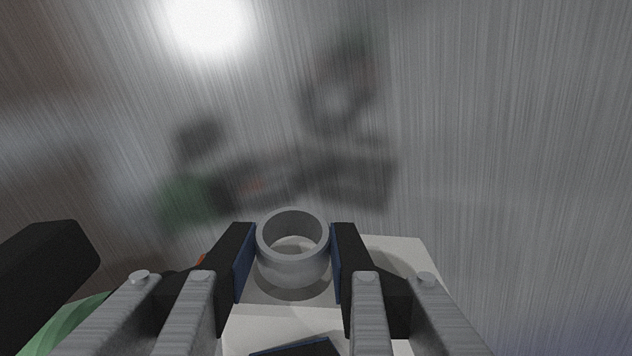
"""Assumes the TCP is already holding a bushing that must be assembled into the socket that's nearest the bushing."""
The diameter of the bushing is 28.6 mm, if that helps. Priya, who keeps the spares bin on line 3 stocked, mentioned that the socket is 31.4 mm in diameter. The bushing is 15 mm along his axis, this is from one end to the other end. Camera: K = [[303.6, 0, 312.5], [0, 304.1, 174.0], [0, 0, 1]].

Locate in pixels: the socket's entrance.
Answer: (293, 269)
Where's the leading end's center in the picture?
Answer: (293, 256)
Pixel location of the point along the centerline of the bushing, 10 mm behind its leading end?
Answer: (292, 239)
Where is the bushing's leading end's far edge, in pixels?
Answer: (295, 230)
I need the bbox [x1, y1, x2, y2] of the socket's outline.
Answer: [252, 243, 332, 301]
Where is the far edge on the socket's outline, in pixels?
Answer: (294, 243)
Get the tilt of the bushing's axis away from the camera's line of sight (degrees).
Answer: 39°
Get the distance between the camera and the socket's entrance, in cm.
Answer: 12.5 cm
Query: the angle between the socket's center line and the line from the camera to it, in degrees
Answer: 47°
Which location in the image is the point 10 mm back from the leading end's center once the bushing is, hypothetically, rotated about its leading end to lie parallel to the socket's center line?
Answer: (295, 236)
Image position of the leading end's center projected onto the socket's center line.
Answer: (293, 261)
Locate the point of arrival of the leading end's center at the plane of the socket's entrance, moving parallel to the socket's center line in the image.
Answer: (293, 264)
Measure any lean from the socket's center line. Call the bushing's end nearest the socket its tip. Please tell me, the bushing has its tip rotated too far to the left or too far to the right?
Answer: Too far to the right.
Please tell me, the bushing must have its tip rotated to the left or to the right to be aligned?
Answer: To the left.
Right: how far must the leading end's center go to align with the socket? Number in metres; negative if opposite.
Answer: 0.0001
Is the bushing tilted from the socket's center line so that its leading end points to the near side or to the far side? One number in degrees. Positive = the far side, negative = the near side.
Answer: 10
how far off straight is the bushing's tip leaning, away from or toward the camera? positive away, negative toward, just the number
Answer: +10°
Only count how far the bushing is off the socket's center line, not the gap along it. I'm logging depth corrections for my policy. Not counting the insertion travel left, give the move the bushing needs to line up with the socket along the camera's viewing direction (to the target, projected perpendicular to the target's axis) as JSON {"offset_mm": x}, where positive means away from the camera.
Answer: {"offset_mm": -2.6}
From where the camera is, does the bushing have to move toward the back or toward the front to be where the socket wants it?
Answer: front
